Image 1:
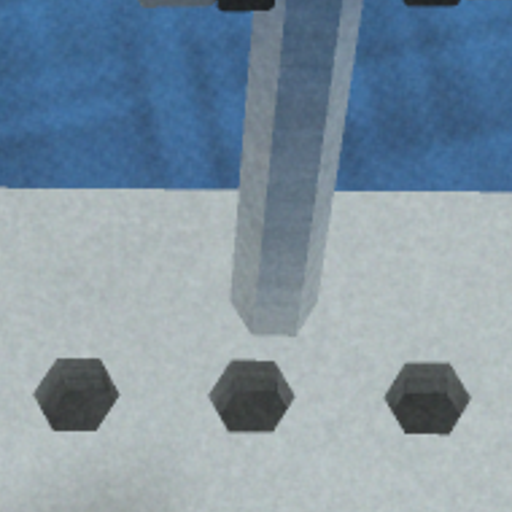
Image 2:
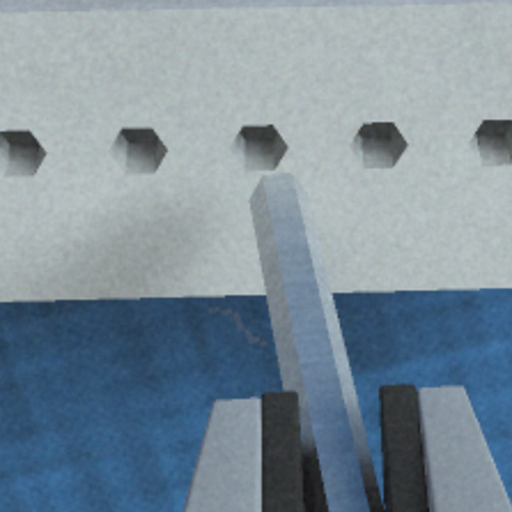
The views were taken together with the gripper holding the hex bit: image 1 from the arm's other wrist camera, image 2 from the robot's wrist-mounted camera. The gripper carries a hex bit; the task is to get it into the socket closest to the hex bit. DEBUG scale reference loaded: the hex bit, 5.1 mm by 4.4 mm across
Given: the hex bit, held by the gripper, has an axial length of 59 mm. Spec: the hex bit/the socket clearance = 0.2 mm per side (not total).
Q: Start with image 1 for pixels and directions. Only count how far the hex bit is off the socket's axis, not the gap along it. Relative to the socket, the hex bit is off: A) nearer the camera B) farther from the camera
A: B
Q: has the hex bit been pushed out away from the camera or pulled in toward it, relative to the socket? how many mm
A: pushed out away from the camera, 1.4 mm
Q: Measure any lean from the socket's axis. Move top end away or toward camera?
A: toward
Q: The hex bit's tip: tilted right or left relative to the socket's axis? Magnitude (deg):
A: 5.3° left
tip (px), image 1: (273, 303)
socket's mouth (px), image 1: (251, 396)
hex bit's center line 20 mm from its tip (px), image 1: (292, 137)
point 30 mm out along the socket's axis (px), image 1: (226, 208)
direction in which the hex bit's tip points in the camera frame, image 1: [-0.07, 0.47, 0.88]
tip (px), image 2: (278, 195)
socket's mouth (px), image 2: (258, 148)
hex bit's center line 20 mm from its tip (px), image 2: (301, 303)
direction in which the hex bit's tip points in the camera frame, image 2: [-0.15, -0.41, 0.90]
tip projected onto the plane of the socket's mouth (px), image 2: (277, 131)
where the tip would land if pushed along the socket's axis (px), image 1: (280, 371)
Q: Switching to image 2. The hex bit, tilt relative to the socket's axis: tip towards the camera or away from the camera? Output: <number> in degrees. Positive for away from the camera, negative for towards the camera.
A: +4.7
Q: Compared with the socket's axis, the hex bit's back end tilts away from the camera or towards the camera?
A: towards
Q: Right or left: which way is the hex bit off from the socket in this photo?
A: It's off to the right.
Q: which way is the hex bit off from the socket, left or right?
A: right
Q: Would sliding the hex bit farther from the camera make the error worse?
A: No
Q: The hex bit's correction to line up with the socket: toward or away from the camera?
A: Away
